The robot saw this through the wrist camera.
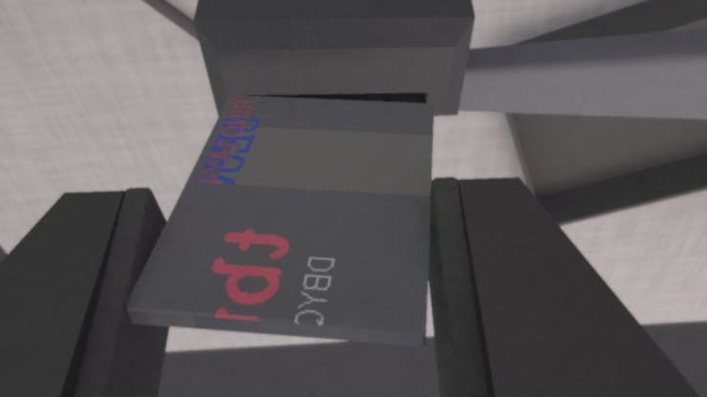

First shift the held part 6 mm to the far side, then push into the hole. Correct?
No. Tilt the held part's tail end 7.8° right and 11.8° to the far side, pivoting on its leading end. Then make that move, and push it straight in.
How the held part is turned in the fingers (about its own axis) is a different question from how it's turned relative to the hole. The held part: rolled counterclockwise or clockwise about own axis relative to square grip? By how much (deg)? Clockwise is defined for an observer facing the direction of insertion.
Clockwise, 0.8°
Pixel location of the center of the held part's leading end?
(330, 106)
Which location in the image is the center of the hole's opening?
(334, 100)
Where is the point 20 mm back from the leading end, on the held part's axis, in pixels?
(300, 223)
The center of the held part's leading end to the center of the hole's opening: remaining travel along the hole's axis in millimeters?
7 mm
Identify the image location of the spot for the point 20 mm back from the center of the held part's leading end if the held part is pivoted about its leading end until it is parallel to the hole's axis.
(329, 252)
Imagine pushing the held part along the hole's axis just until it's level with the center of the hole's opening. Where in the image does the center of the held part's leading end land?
(331, 65)
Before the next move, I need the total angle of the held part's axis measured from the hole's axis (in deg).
14.1°
